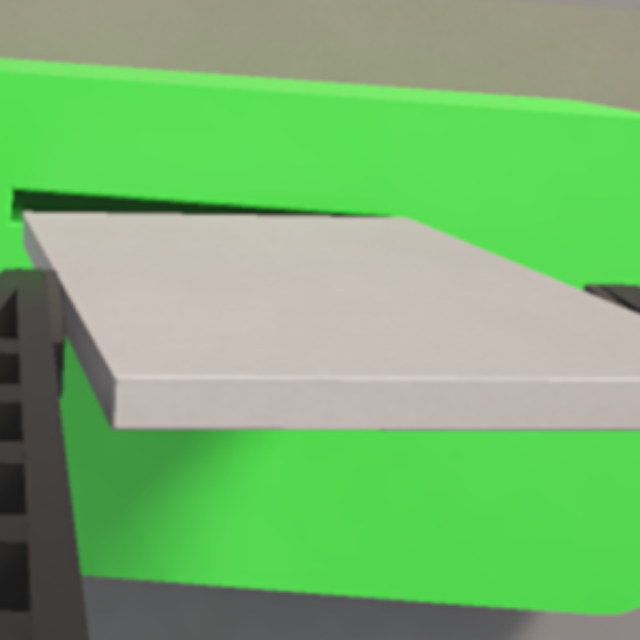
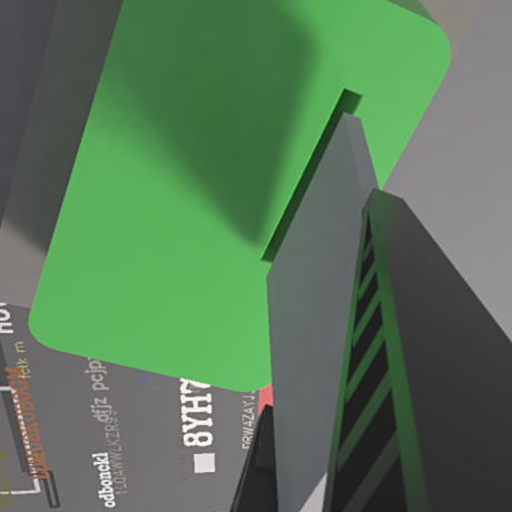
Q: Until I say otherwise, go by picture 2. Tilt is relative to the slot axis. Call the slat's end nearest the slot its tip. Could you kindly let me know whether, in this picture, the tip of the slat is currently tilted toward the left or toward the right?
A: The tip is tilted toward the right.
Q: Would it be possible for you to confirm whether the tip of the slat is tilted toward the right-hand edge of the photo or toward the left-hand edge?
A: It is tilted toward the right-hand edge.
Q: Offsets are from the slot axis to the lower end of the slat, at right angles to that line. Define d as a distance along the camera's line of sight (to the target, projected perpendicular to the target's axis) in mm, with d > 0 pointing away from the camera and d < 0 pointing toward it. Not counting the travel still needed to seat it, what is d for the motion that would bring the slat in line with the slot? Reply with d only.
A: -1.0
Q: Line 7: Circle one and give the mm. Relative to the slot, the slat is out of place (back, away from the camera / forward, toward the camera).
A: Back, away from the camera, 1.0 mm
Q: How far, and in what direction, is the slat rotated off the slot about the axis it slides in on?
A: 3 degrees counterclockwise
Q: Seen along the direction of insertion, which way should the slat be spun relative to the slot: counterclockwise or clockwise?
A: It should be spun clockwise.
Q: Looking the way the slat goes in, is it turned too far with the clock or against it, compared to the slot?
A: Against it
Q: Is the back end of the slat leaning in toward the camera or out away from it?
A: away
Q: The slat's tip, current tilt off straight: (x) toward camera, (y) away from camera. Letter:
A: x
